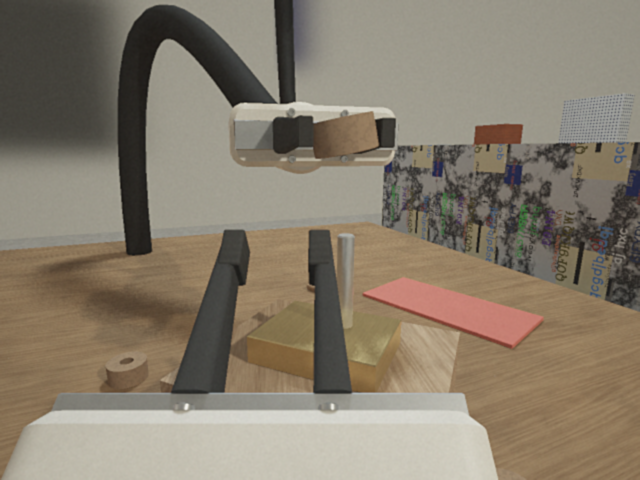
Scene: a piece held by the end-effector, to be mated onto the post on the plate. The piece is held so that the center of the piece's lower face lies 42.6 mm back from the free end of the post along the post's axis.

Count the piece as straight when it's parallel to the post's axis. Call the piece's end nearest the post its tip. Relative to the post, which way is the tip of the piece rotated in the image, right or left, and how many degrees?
Right, 11 degrees
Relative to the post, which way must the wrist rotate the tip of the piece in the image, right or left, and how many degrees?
Left, 11 degrees
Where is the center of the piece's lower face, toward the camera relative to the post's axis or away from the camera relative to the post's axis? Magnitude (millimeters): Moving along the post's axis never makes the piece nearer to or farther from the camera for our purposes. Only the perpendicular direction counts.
Unclear from this view: somewhere between 3.0 mm toward and 8.0 mm away. A closer look or another angle would help.
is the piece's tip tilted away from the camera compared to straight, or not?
yes
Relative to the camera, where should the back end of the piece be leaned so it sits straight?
Away from the camera
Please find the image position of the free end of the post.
[346, 235]
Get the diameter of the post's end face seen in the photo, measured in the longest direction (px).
15 px
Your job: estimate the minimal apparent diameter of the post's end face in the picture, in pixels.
3 px
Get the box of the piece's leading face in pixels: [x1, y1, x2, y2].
[314, 145, 378, 159]
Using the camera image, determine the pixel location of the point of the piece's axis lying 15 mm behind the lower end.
[341, 121]
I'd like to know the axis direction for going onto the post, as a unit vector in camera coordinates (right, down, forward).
[0.00, 0.97, 0.23]
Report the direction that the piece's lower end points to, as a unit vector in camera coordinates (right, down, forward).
[0.20, 0.94, 0.27]
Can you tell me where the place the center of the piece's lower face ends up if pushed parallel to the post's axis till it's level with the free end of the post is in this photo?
[344, 235]
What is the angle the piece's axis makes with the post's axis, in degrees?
12°
